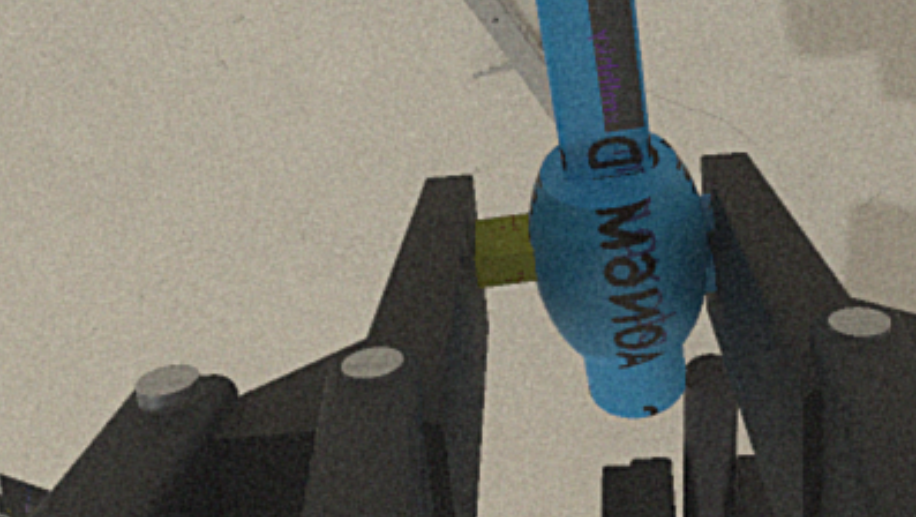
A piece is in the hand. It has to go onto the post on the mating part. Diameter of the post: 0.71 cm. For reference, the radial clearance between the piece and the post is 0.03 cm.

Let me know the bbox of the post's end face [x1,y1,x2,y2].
[683, 353, 740, 396]
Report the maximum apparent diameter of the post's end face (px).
57
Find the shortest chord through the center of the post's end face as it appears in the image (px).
43
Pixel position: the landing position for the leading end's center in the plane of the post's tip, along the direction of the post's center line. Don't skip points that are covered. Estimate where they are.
(638,395)
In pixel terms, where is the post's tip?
(711,374)
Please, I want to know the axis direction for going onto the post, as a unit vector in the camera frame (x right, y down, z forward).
[0.05, 0.80, 0.60]
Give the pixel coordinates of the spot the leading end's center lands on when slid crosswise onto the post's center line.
(711,361)
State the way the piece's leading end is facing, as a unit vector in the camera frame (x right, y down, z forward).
[0.12, 0.82, 0.56]
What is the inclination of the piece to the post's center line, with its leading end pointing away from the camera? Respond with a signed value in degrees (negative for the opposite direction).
-2
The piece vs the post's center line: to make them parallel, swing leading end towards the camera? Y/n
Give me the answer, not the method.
No
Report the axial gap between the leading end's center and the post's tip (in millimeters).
2
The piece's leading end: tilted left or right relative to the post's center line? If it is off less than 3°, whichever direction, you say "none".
Right
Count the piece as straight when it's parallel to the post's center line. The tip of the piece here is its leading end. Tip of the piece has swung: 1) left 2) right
2
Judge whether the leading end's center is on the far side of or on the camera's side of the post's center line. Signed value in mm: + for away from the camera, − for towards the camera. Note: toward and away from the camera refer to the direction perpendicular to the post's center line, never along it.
-4
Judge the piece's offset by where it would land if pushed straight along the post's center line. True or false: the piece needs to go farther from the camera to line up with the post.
True
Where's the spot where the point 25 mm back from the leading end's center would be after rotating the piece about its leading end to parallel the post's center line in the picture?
(632,226)
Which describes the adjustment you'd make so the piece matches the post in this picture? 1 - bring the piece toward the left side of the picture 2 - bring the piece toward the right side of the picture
2
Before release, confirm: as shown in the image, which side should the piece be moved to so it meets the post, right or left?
Right
